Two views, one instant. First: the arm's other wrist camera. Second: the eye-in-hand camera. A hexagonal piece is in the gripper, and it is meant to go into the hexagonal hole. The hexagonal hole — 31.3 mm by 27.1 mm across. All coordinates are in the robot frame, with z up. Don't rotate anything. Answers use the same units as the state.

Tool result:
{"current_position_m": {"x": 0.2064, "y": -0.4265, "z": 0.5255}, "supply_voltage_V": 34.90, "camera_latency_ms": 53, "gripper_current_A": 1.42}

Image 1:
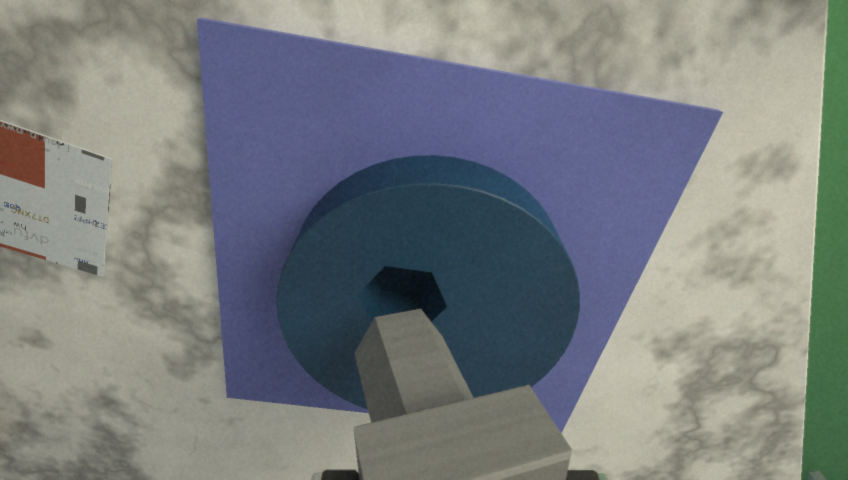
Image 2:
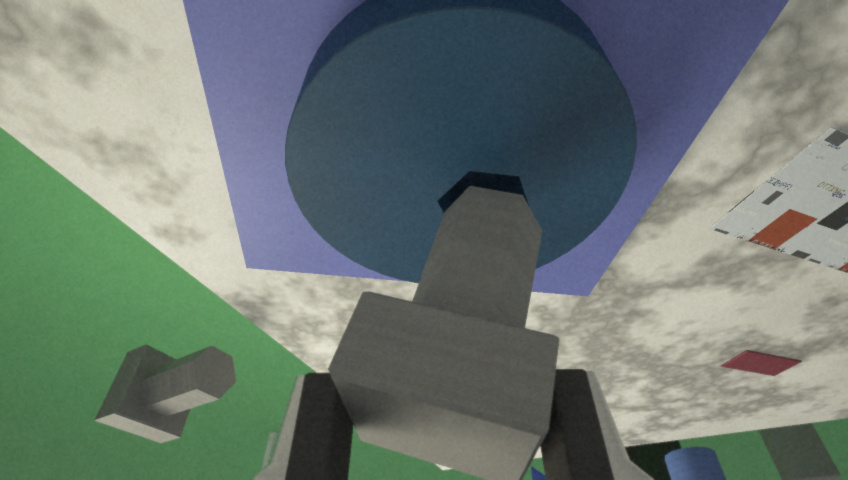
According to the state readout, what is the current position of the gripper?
{"x": 0.2064, "y": -0.4265, "z": 0.5255}
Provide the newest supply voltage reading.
34.90 V
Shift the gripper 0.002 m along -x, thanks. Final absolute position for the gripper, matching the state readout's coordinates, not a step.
{"x": 0.2044, "y": -0.4265, "z": 0.5255}
